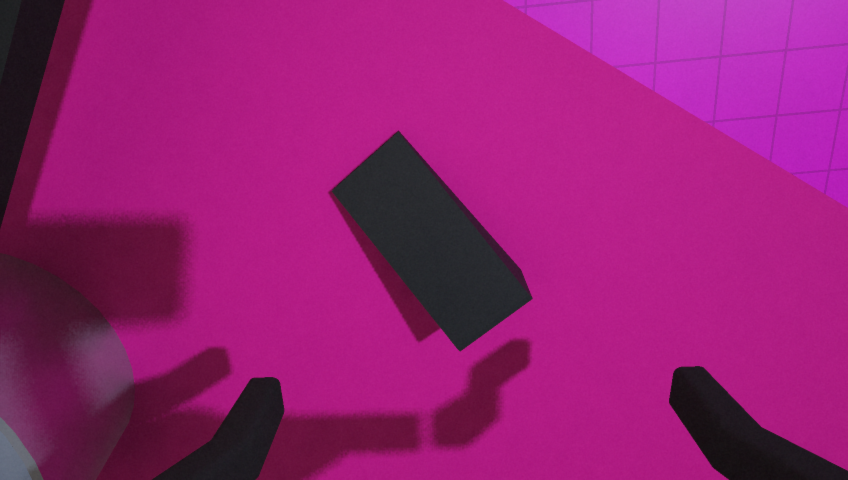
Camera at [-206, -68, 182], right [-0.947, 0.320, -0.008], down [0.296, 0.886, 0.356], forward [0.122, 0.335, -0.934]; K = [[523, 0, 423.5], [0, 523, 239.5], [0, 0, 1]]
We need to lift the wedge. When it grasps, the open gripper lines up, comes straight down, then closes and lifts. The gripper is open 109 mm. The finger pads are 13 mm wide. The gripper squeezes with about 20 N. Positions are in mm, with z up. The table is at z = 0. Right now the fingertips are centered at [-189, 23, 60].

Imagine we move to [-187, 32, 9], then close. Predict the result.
A finger catches its edge, and pushes it aside.
